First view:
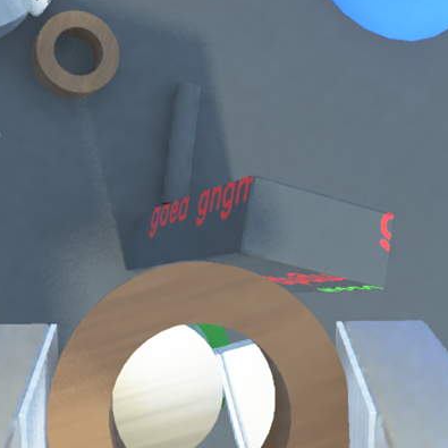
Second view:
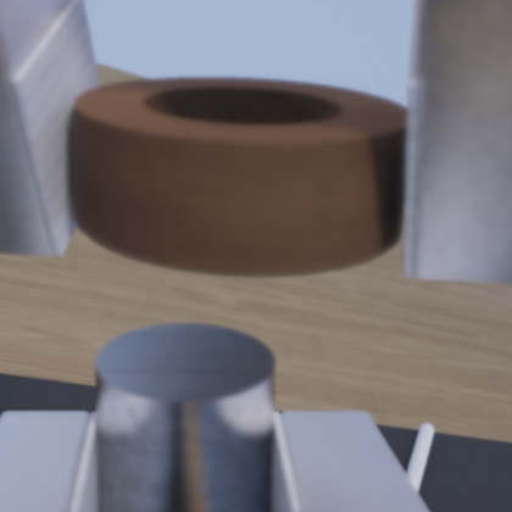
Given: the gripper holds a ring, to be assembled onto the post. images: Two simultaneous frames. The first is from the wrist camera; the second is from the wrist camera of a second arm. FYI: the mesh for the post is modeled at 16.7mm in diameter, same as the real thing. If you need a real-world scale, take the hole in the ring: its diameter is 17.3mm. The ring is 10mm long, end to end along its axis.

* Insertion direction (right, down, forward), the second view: [0.00, 0.97, 0.25]
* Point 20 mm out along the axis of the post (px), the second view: (185,149)
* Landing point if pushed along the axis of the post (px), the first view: (191,380)
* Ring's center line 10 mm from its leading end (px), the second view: (241,107)
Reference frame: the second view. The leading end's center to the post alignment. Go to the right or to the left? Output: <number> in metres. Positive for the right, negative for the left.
-0.005
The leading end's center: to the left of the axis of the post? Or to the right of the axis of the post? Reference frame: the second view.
Right
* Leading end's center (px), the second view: (236,218)
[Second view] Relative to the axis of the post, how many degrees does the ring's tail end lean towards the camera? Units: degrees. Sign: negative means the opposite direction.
1
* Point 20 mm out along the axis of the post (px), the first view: (150,419)
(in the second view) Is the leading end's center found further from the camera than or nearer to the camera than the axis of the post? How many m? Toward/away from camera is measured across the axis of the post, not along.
0.000 m
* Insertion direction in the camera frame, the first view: [-0.02, 0.15, 0.99]
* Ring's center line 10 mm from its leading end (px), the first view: (200,416)
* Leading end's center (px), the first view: (193,398)
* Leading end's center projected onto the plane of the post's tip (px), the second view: (234,360)
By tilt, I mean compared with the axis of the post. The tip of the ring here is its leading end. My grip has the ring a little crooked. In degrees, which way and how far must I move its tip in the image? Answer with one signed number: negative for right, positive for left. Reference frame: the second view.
-2°
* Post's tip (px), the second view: (185,359)
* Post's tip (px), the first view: (154,389)
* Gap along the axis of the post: 0.014 m
